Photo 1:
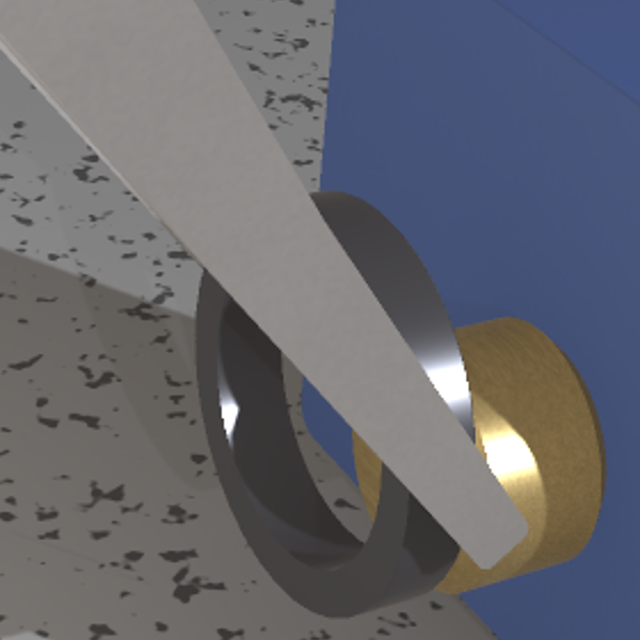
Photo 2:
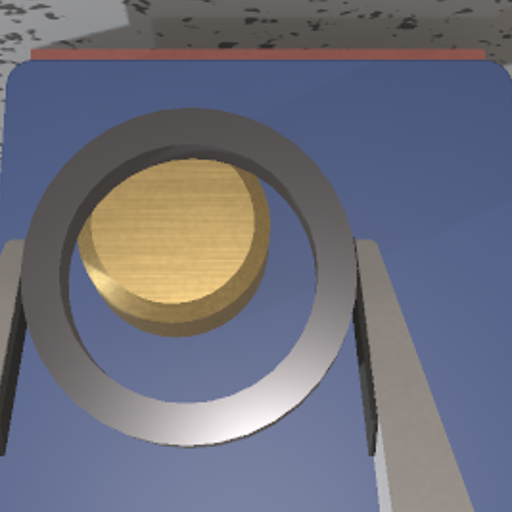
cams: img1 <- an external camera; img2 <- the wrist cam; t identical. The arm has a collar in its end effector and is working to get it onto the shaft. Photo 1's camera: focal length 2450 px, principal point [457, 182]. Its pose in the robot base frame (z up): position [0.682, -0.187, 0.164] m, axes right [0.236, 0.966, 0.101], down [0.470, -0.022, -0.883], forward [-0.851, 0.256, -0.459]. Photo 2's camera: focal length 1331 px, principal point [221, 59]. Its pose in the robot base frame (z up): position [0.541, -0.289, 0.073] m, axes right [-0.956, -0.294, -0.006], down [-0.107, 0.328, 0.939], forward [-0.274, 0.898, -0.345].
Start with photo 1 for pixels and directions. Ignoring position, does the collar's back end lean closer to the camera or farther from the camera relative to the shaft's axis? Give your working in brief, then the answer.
If it were straight, the collar would be seen about 63° from end-on
It's seen about 61° from end-on
Its back end leans 63 - 61 = 2° closer to the camera, so its leading end points farther from the camera
Answer: closer
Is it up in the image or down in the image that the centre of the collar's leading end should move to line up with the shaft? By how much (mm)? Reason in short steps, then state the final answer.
Leading end at [361, 395], shaft at [405, 472]
Gap along the axis ≈ 4.1 mm
Pushed straight on, it lands at [399, 385]
Its miss has a component of 85.5 px up in the image
Scale that way ≈ 10.85 px/mm
Offset = 85.5 / 10.85 = 7.9 mm
Answer: 7.9 mm down
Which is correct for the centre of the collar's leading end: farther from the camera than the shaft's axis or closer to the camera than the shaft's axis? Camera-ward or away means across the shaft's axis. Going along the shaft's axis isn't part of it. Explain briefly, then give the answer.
Photo 1: leading end at [361, 395], shaft at [405, 472]
Photo 2: leading end at [191, 279], shaft at [172, 221]
Let g be the gap along the axis, d the offset away from photo 1's camera, and s the offset downward in photo 1
s ≈ -7.9 mm
In photo 1 it looks 2.2 mm out along the axis: 0.89 g + 0.46 d + 0.01 s = 2.2
In photo 2 it looks 0.8 mm across the axis (right is positive): 0.9 d - 0.43 s = 0.8
Solving: g = 4.1 mm, d = -2.9 mm
Answer: closer
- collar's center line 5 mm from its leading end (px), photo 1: [313, 406]
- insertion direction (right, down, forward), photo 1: [0.85, -0.17, 0.51]
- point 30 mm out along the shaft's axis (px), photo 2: [158, 152]
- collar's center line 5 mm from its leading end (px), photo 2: [189, 272]
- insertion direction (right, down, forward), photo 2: [0.01, 0.34, 0.94]
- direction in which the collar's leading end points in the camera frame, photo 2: [0.04, 0.32, 0.95]
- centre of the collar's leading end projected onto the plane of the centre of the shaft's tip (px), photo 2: [193, 286]
